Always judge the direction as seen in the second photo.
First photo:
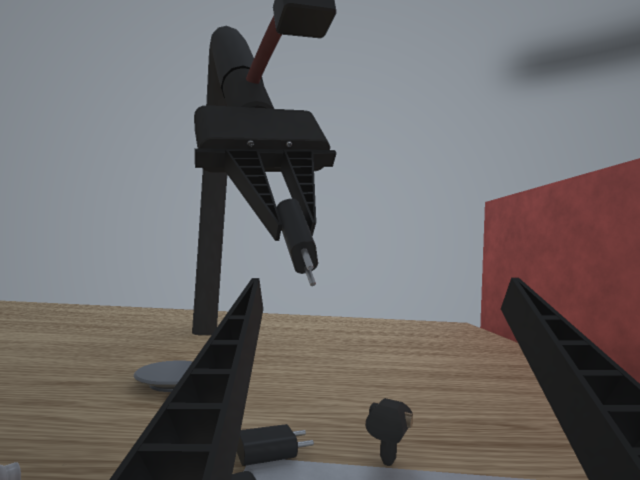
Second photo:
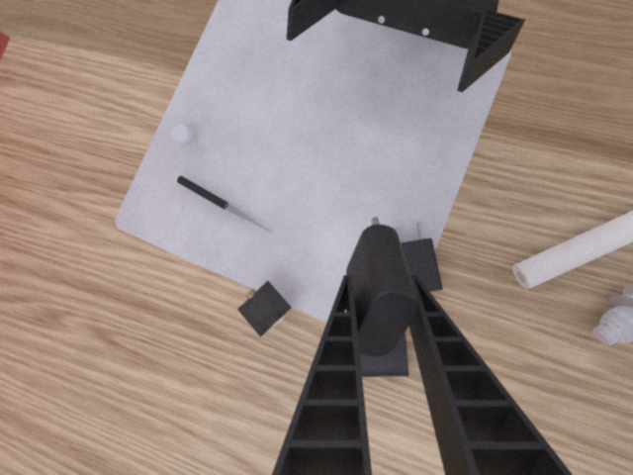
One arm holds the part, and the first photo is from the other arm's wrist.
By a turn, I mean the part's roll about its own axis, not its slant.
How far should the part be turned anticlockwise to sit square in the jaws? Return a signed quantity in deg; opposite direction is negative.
17

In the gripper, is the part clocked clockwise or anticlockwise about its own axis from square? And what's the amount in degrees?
17° clockwise

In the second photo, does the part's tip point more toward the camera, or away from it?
Away

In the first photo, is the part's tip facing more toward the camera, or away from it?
Toward
